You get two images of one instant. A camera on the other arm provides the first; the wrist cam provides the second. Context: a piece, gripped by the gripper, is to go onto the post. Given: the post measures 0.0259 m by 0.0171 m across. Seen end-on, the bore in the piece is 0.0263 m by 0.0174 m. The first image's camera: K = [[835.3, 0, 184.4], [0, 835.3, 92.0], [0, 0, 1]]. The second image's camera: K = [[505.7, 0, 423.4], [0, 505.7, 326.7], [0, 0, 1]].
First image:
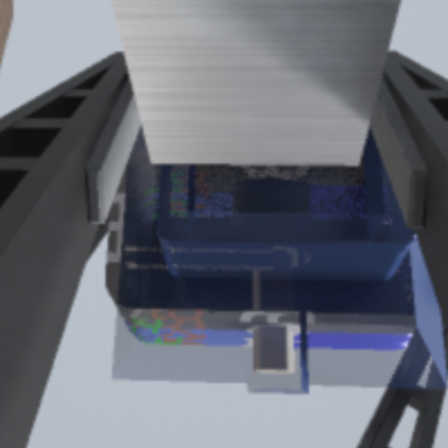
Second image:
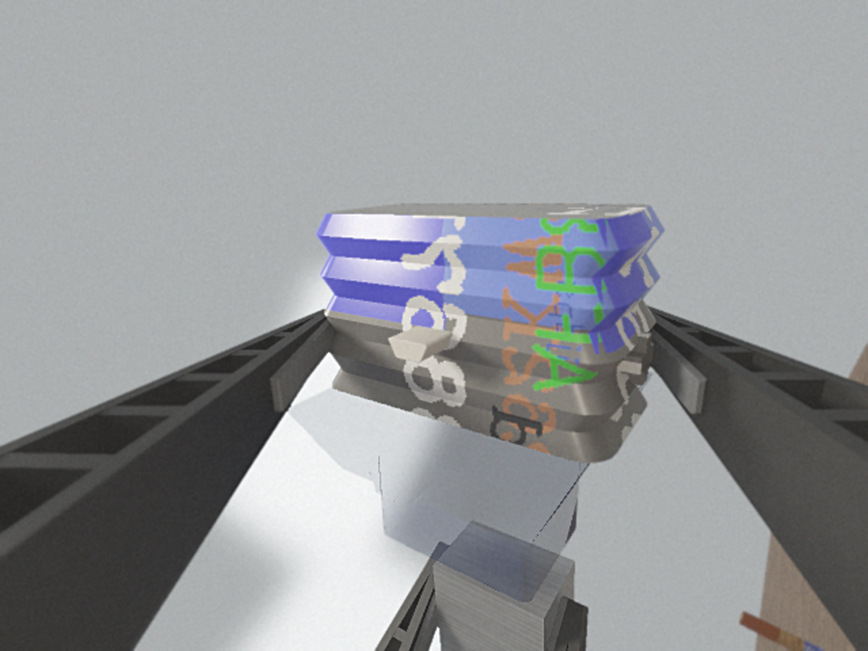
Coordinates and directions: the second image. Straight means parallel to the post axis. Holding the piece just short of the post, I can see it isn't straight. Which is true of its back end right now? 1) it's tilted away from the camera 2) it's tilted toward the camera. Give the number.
1
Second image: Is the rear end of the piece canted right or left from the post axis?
Right
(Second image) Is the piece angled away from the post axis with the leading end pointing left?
Yes
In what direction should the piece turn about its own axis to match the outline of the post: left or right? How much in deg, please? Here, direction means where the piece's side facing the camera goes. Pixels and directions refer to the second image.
0°
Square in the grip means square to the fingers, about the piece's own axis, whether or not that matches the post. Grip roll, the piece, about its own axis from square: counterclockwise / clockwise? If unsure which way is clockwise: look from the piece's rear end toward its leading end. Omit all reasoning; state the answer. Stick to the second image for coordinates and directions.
Clockwise
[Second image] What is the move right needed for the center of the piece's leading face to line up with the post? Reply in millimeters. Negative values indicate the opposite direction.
4.9
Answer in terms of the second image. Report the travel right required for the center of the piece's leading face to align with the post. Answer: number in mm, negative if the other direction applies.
4.9
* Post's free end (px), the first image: [254, 104]
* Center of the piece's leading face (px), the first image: [284, 152]
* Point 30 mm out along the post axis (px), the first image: [253, 194]
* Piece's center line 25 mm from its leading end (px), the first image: [277, 212]
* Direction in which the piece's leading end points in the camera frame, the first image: [-0.06, -0.46, -0.89]
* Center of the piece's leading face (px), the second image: [479, 530]
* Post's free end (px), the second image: [503, 563]
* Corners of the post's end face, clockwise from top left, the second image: [471, 519], [575, 560], [543, 618], [432, 565]
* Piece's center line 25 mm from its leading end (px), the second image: [478, 425]
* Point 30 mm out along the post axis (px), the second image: [499, 444]
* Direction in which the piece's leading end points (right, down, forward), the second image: [0.04, 0.95, 0.30]
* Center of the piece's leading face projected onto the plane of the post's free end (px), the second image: [481, 563]
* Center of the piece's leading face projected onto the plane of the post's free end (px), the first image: [286, 122]
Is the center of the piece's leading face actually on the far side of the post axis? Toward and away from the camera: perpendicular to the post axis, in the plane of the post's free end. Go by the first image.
No
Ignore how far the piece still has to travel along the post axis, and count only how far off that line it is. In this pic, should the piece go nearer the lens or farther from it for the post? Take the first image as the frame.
Farther
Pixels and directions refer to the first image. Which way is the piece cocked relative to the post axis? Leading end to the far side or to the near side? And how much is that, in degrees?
Near side, 3°
